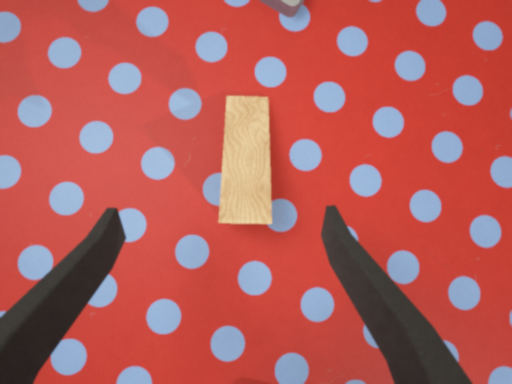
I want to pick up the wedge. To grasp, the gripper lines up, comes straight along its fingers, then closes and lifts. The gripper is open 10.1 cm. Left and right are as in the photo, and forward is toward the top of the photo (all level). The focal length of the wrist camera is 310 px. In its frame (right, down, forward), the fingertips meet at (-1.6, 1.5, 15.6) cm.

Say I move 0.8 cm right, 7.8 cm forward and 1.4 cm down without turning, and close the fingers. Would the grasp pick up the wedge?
No
